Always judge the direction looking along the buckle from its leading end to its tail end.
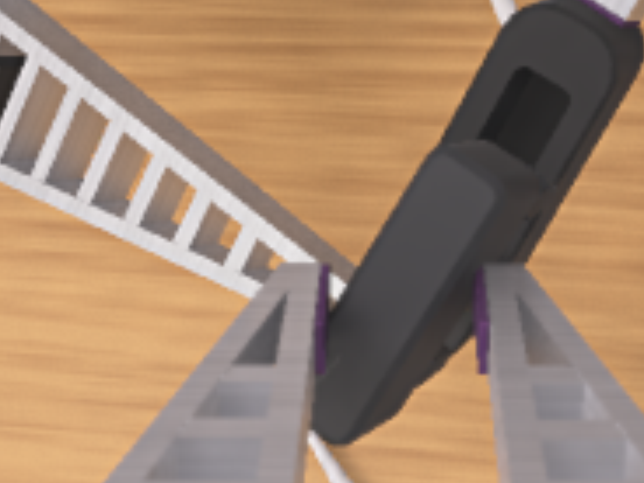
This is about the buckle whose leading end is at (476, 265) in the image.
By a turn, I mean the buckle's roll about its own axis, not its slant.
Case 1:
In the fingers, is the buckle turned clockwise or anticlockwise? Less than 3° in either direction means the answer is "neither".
Anticlockwise
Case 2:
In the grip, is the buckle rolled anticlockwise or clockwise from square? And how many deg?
33° anticlockwise
